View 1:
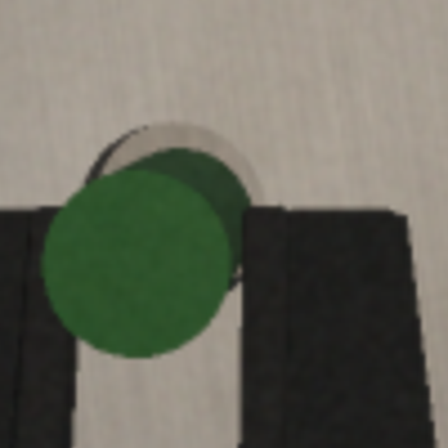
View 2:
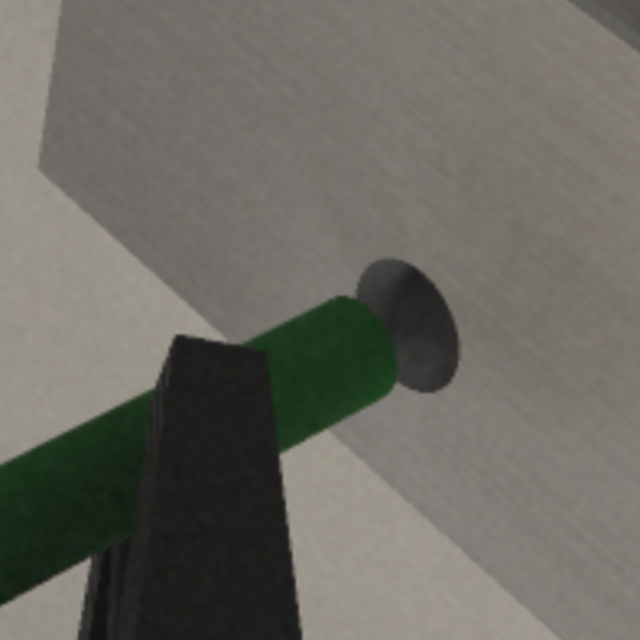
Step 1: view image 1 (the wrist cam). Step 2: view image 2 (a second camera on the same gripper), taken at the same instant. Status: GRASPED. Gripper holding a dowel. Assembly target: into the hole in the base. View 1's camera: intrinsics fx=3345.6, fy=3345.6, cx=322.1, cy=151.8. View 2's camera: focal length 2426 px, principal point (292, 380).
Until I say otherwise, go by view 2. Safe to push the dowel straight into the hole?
Yes. It's lined up and straight, so push it straight in.
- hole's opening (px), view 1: (172, 216)
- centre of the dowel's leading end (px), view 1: (179, 222)
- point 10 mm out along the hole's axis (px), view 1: (161, 226)
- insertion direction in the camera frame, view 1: [0.00, -0.02, 1.00]
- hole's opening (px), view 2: (406, 326)
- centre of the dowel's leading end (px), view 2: (357, 348)
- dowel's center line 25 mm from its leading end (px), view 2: (22, 523)
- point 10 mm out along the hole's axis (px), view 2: (285, 388)
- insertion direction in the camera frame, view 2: [0.72, -0.37, 0.58]
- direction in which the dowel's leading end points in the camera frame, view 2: [0.72, -0.38, 0.58]
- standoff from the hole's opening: 4 mm
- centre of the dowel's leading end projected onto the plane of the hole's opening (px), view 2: (409, 321)
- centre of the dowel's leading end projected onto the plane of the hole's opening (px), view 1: (183, 218)
